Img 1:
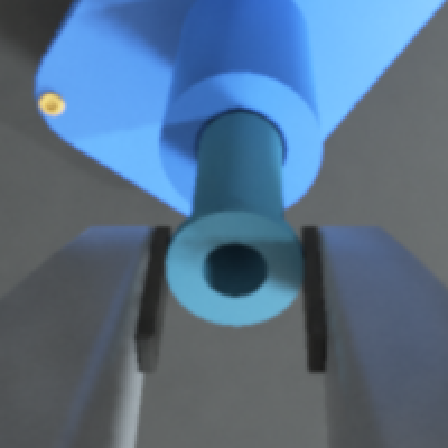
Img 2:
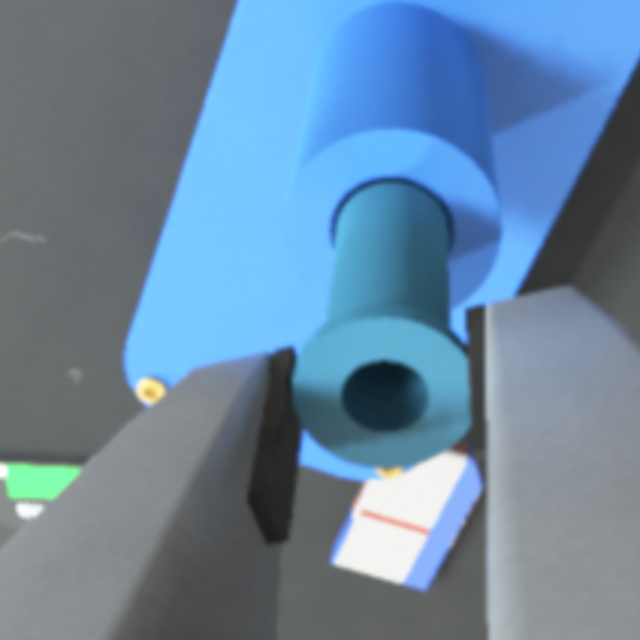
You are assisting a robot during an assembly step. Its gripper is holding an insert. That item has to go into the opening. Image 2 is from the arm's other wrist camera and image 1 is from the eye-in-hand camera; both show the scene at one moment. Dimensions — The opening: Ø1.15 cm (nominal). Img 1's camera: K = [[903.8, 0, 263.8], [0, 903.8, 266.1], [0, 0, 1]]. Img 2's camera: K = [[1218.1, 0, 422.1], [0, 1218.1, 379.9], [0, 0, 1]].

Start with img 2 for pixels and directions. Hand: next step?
It's lined up and straight, so slide it straight in.
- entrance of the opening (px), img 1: [240, 150]
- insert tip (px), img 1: [240, 150]
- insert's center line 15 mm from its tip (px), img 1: [238, 207]
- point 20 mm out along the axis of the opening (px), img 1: [237, 228]
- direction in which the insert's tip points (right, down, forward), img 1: [0.00, -0.56, 0.83]
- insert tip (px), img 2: [392, 233]
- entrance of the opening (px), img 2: [392, 232]
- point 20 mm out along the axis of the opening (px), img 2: [387, 338]
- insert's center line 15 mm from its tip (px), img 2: [388, 310]
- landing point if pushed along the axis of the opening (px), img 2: [392, 232]
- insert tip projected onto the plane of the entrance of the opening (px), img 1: [240, 149]
